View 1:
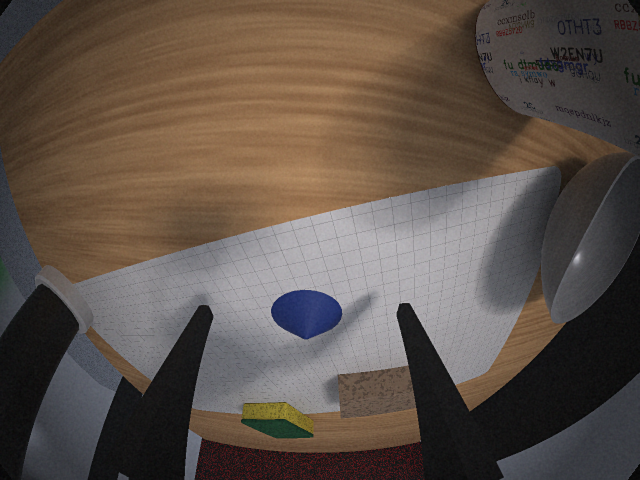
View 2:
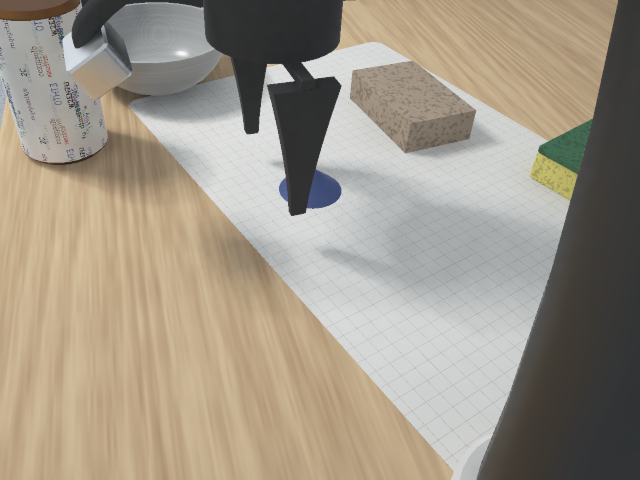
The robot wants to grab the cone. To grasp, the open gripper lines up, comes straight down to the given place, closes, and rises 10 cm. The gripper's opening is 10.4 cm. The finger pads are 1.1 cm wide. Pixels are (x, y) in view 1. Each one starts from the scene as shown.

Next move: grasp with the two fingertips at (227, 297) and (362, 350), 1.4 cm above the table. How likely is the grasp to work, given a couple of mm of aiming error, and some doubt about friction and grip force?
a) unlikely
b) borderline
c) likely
a

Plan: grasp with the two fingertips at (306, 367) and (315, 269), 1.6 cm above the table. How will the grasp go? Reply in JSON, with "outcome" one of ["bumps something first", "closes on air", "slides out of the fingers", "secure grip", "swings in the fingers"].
{"outcome": "slides out of the fingers"}
